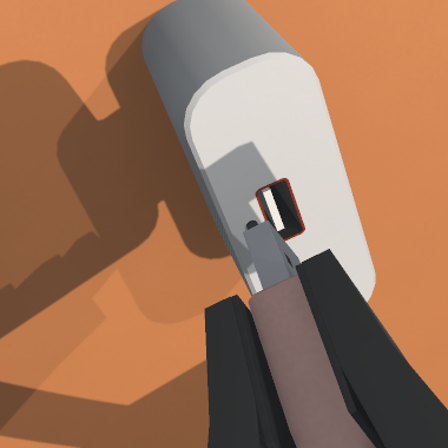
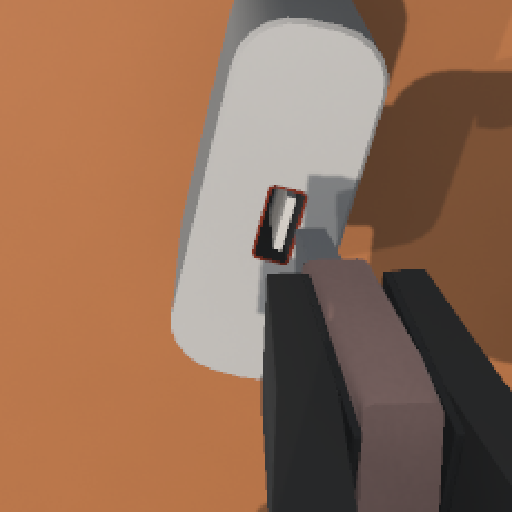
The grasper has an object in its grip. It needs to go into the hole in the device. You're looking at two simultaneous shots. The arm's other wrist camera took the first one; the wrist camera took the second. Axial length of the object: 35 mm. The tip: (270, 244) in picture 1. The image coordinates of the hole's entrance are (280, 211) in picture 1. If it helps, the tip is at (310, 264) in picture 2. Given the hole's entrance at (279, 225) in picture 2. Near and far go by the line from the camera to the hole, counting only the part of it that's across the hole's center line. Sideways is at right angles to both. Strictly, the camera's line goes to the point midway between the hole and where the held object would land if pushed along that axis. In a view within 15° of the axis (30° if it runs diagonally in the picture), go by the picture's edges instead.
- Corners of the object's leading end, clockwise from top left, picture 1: (241, 231), (267, 218), (298, 257), (274, 269)
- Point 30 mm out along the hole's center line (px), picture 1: (382, 369)
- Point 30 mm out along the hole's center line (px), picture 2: (295, 376)
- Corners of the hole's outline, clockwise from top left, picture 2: (272, 186), (305, 194), (285, 263), (253, 255)
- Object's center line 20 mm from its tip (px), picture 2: (352, 362)
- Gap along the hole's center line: 6 mm
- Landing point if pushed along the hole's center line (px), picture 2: (305, 238)
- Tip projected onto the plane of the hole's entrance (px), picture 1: (255, 218)

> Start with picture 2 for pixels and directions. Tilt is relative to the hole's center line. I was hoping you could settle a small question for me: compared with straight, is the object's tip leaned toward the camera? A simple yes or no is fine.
No

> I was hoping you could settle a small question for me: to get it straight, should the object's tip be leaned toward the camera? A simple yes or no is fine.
Yes

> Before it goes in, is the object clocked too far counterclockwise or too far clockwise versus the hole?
counterclockwise

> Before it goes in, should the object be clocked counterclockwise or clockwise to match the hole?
clockwise

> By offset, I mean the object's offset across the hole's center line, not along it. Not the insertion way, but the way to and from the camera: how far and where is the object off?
3 mm too far from the camera

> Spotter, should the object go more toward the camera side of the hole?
Yes

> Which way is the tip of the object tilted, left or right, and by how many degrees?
Left, 9 degrees

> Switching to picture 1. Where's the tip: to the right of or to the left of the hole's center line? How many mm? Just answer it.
4 mm left

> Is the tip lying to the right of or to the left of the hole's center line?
Left
